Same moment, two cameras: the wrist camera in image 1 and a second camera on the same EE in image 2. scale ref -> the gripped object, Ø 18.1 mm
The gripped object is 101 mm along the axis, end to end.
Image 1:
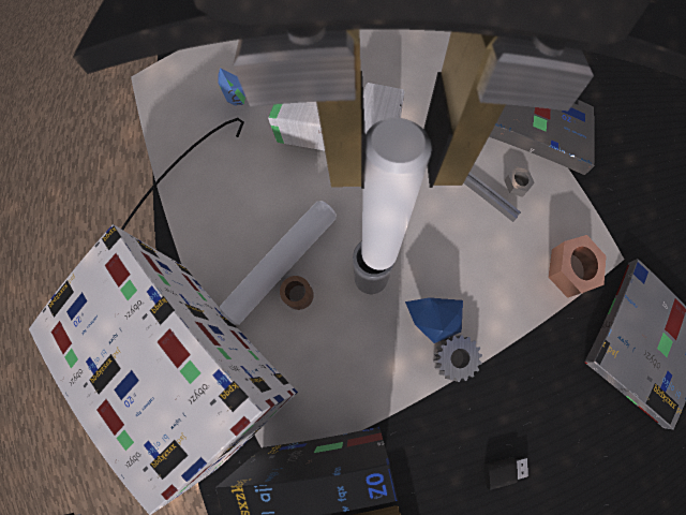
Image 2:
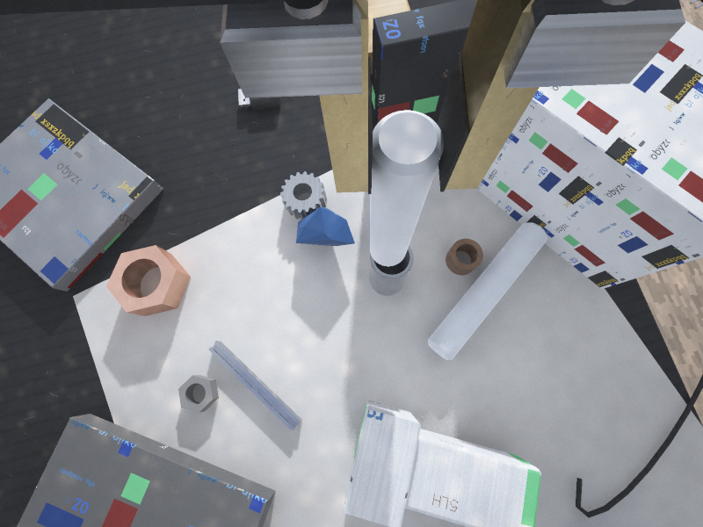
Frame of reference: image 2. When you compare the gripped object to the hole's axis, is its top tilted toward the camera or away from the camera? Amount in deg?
1° toward

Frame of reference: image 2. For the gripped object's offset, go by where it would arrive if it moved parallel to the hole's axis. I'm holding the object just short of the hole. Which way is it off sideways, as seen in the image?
Left.

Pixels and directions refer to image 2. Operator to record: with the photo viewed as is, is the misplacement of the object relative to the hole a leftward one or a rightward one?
Leftward

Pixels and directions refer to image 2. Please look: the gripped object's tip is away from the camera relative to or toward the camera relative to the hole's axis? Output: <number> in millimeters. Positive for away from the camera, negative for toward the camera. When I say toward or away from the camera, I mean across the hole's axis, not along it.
0.5
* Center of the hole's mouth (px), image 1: [373, 257]
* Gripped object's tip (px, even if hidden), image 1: [379, 253]
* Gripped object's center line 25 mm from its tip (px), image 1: [382, 237]
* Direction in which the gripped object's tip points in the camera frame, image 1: [0.04, 0.29, 0.96]
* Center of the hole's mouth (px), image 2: [391, 257]
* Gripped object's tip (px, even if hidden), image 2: [387, 249]
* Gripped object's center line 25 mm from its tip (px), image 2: [390, 234]
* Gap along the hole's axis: 10.4 mm
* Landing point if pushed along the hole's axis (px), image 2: [387, 255]
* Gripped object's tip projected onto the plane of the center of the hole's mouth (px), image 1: [378, 258]

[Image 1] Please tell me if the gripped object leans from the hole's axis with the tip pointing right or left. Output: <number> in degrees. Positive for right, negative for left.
0
